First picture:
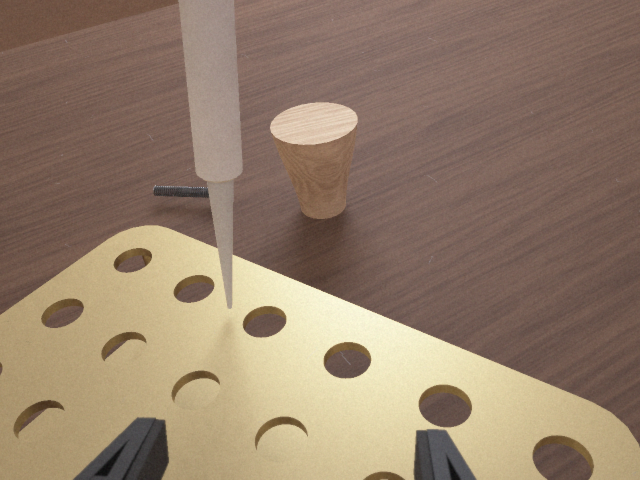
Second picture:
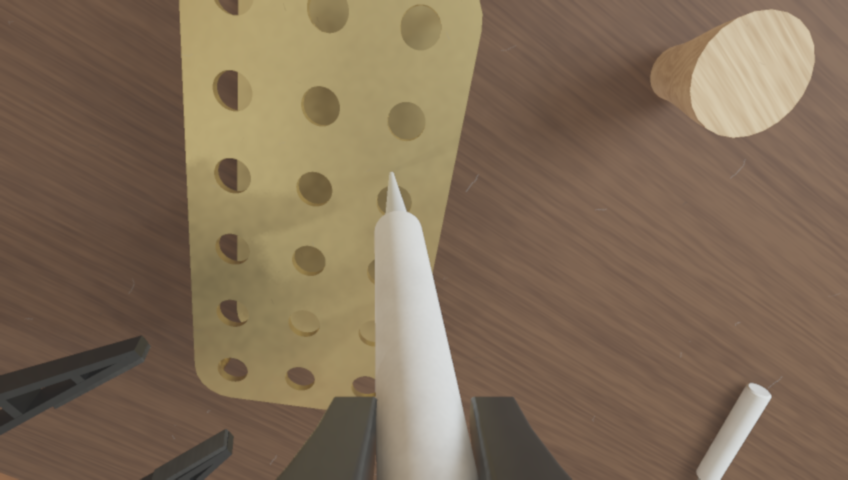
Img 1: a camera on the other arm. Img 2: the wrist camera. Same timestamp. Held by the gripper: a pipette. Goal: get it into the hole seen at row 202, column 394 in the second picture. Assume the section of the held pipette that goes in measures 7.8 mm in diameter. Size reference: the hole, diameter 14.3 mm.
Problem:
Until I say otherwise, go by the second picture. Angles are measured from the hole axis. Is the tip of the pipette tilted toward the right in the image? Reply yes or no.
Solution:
no
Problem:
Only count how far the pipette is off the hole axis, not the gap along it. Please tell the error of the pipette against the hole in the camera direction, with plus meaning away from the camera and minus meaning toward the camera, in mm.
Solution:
-11.8 mm
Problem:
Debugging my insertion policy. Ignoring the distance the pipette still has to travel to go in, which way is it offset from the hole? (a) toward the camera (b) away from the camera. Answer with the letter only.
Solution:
a
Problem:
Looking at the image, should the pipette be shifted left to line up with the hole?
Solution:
No
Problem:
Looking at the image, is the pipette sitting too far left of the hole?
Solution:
Yes
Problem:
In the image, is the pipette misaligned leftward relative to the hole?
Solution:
Yes
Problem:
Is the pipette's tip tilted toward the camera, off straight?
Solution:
Yes.
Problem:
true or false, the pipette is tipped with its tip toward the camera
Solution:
true
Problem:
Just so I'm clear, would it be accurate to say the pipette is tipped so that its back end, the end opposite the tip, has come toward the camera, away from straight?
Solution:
No
